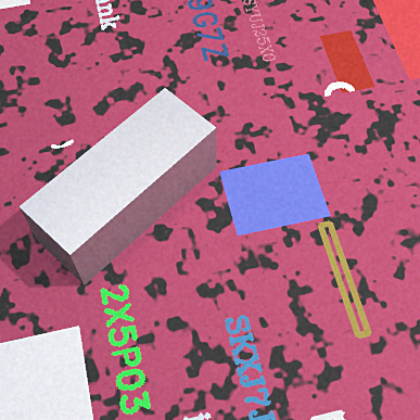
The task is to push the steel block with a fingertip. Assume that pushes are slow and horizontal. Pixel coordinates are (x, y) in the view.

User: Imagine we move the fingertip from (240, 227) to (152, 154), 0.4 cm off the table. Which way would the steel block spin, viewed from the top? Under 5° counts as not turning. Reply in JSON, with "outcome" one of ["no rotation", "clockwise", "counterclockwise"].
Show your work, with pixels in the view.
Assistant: In the view, it goes mostly left.
The center of mass is at (125, 185). Projected to the push's height, it's at (128, 197).
The push's line passes above the center of mass.
Pushing left, above the center of mass, turns it counterclockwise.
Answer: {"outcome": "counterclockwise"}
